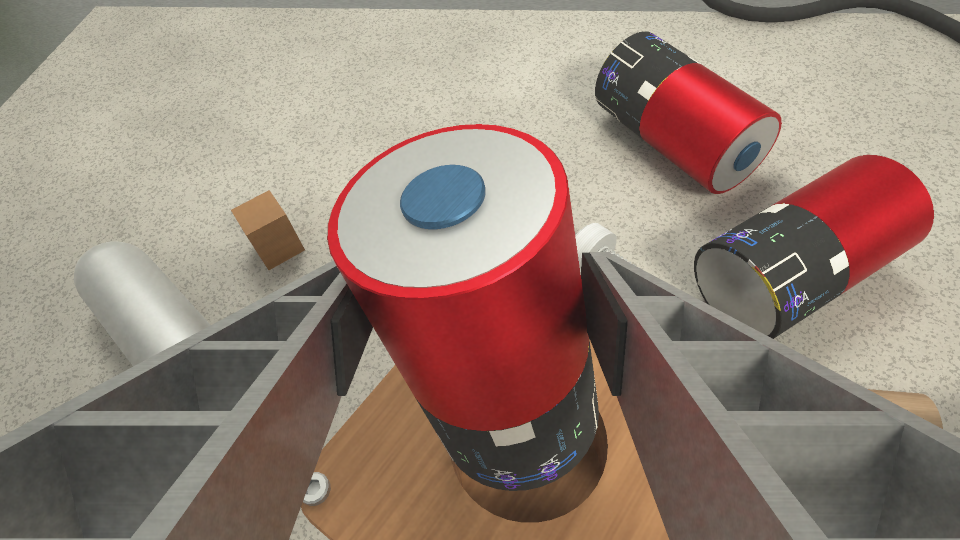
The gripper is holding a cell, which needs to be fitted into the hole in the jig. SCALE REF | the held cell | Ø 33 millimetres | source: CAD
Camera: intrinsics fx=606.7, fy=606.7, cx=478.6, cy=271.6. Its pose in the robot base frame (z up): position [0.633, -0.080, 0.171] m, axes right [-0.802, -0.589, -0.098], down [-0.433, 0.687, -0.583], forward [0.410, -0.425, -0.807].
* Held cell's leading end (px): (518, 412)
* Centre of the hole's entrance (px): (527, 440)
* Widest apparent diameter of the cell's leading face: 159 px
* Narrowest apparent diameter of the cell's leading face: 143 px
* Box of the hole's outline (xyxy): [449, 369, 607, 522]
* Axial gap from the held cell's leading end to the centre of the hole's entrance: 12 mm
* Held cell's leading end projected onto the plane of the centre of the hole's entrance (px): (520, 433)
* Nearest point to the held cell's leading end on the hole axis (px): (525, 419)
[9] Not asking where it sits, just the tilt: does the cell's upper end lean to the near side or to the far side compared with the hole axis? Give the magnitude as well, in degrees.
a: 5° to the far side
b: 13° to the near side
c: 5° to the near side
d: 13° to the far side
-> a
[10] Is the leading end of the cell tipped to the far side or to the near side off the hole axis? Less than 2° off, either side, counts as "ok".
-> Near side
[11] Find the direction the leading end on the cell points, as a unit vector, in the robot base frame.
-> [-0.14, 0.00, -0.99]
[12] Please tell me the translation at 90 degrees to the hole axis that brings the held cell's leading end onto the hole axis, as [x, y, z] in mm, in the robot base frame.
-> [-2.1, 0.3, 0.0]
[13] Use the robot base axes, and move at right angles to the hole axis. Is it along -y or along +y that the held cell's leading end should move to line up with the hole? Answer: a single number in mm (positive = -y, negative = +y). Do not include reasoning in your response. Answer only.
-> 0
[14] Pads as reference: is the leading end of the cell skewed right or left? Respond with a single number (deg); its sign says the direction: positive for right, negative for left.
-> 12
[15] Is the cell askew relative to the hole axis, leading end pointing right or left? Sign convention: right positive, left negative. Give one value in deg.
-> 6
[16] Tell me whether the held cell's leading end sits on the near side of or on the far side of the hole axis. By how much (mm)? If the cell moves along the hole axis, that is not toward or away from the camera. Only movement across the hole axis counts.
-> 2 mm to the far side
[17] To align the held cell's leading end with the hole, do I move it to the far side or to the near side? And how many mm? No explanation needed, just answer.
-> 2 mm to the near side
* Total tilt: 8°
